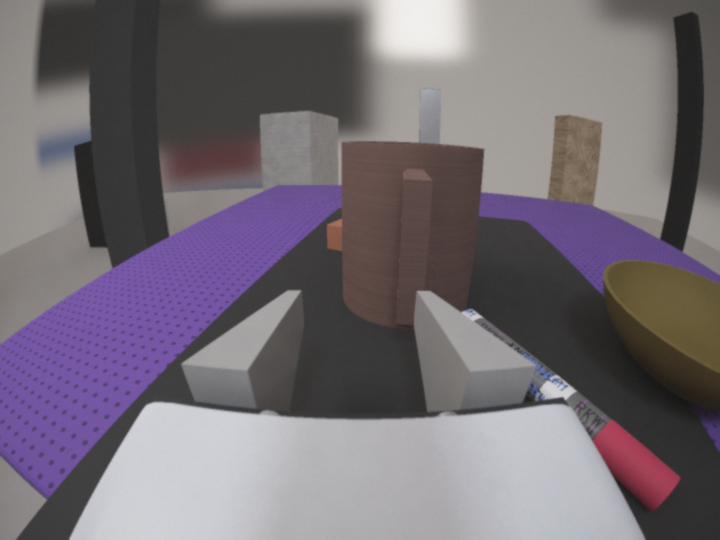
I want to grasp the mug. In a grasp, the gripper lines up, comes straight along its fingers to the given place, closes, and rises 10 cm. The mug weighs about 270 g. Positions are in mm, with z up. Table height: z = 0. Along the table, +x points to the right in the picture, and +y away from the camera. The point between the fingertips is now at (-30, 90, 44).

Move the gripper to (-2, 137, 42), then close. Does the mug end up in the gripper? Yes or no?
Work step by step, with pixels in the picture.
Open fingertips: (372, 266) and (453, 266)
Their height above the table: 42 mm
Way in: clear.
The fingers overlap it by 23 mm from their tips.
Width at the pads: 11 mm
Once gripped, the pads press on it head-on.
Weight: about 270 g
Center of mass: (409, 237)
The pads can hold that.
Answer: Yes
